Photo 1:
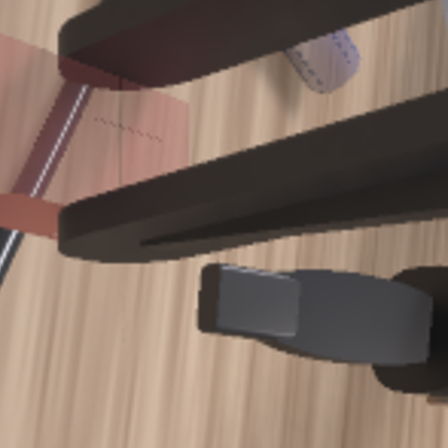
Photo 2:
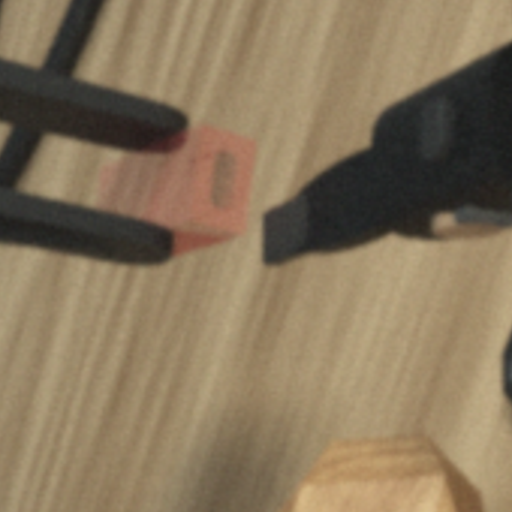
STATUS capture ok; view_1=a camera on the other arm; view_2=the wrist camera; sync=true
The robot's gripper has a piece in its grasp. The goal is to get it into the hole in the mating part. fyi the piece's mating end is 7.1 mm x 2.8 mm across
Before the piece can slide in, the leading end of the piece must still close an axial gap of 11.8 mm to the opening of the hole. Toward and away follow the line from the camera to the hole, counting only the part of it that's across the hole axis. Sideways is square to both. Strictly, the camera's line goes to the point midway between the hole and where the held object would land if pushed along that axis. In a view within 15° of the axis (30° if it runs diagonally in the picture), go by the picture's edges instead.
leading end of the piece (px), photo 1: (208, 297)
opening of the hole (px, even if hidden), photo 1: (149, 180)
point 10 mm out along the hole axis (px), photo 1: (207, 197)
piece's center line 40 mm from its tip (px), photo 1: (440, 332)
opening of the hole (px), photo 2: (223, 179)
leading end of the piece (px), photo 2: (271, 239)
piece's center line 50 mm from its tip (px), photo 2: (497, 138)
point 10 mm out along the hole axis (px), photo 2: (265, 164)
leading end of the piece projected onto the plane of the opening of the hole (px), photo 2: (221, 253)
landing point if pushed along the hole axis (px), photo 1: (140, 281)
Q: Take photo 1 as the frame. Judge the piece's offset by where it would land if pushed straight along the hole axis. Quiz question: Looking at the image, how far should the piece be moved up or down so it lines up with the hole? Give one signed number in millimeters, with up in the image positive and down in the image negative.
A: +9.3 mm
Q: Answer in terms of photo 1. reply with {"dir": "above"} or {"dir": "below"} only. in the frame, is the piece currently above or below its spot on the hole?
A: {"dir": "below"}
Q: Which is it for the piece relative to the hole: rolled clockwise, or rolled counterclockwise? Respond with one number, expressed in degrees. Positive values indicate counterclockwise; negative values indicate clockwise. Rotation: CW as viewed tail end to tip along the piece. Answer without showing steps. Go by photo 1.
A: 6
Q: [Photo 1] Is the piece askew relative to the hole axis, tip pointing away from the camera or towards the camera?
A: away
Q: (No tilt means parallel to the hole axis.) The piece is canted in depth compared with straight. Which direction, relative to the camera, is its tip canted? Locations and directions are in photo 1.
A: Away from the camera
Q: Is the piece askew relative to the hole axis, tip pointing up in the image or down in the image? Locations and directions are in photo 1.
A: down
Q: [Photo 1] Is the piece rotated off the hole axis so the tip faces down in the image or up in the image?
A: down
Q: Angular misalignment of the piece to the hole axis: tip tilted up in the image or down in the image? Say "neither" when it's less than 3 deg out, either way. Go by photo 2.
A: down
